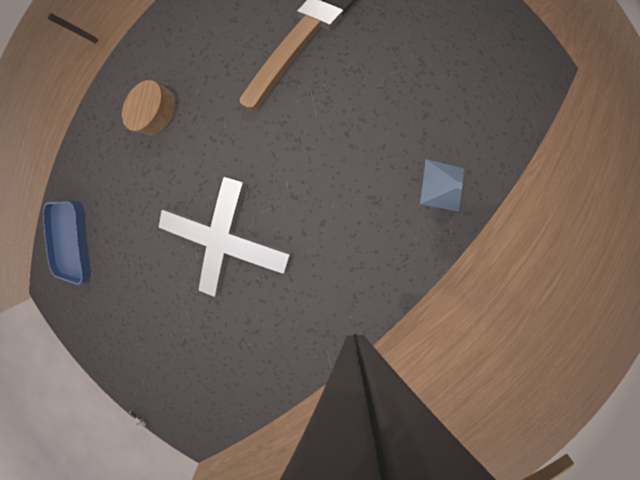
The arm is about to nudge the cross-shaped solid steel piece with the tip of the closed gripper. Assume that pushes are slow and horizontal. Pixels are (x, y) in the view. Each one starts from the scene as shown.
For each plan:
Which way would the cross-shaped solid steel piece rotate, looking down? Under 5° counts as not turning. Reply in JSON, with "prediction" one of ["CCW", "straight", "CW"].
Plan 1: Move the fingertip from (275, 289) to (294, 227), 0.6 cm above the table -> {"prediction": "CCW"}
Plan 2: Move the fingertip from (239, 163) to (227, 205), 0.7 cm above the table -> {"prediction": "straight"}
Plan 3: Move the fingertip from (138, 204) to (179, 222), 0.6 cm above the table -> {"prediction": "straight"}
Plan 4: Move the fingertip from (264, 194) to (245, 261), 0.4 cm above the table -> {"prediction": "CW"}
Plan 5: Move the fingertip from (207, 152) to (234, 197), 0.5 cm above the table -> {"prediction": "CW"}
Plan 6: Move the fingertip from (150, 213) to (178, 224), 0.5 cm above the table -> {"prediction": "straight"}
